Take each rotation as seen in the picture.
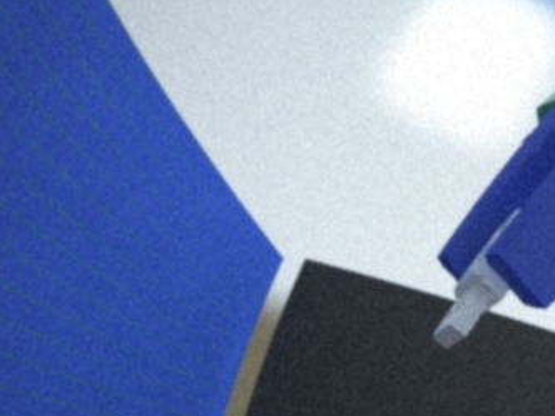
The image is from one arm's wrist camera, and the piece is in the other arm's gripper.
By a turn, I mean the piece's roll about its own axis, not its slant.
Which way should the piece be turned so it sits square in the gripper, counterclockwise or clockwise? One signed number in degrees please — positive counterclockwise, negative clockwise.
-17

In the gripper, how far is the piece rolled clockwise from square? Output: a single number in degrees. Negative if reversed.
-17
